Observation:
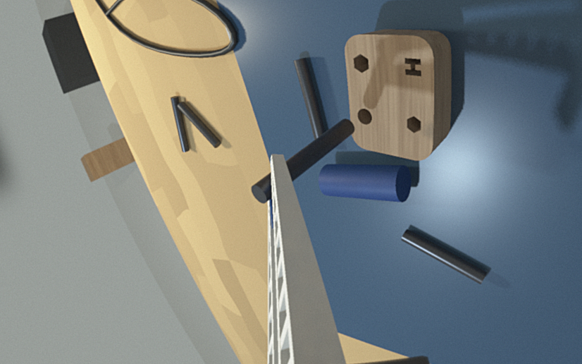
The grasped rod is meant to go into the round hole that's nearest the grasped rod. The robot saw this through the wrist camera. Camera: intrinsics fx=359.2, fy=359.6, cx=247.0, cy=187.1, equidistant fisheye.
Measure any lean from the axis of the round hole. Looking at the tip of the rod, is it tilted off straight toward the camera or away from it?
Toward

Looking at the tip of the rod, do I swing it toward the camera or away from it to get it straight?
Away

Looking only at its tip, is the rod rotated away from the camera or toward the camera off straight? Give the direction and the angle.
Toward the camera, 6°

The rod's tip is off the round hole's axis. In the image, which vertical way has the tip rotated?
Up
